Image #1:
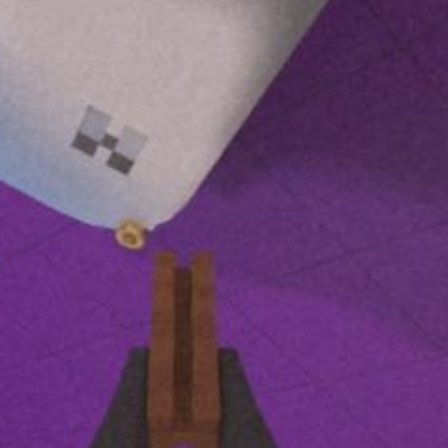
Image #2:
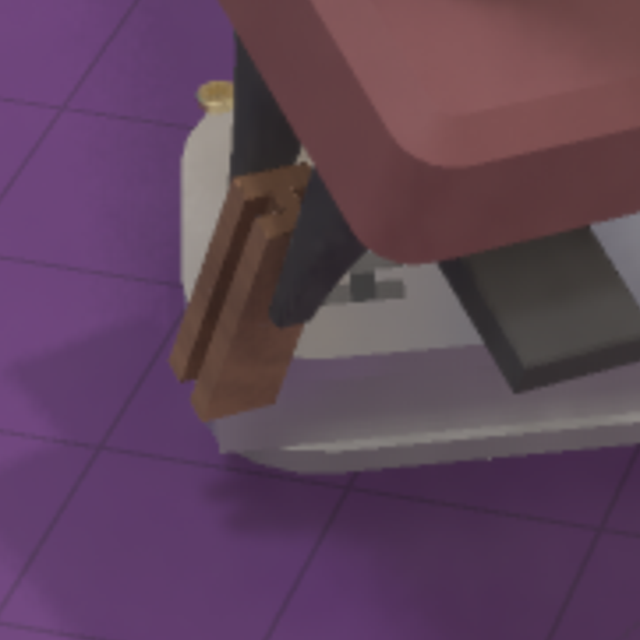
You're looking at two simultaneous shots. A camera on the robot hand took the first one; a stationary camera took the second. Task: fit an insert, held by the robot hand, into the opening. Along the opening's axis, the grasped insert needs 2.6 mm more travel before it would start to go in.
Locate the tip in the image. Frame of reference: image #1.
(183, 272)
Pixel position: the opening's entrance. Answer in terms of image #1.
(108, 141)
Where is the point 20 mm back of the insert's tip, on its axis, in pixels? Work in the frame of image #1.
(183, 348)
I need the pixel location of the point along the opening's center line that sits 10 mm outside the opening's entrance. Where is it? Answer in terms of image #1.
(86, 180)
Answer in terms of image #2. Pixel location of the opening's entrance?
(362, 276)
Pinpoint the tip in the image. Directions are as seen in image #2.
(220, 384)
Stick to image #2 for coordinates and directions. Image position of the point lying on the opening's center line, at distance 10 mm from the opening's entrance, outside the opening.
(357, 220)
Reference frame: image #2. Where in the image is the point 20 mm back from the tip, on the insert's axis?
(254, 292)
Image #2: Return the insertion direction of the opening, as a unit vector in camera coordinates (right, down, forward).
[-0.03, 0.83, 0.55]
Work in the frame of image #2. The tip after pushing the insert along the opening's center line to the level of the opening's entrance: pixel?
(222, 399)
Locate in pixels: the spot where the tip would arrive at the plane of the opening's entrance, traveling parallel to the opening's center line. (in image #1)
(187, 262)
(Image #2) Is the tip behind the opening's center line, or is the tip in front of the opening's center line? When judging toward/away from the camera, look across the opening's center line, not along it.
In front
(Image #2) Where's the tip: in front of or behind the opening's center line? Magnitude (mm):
In front, 23.3 mm
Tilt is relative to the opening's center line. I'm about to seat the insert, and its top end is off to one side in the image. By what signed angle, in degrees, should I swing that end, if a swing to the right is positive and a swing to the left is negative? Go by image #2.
-16.6°
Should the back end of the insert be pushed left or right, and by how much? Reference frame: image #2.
Left, 16.6°
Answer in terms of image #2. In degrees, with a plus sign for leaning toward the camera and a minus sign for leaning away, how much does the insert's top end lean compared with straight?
+12.9°
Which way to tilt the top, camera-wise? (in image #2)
Away from the camera.
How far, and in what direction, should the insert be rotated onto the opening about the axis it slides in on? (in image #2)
25.0 degrees clockwise
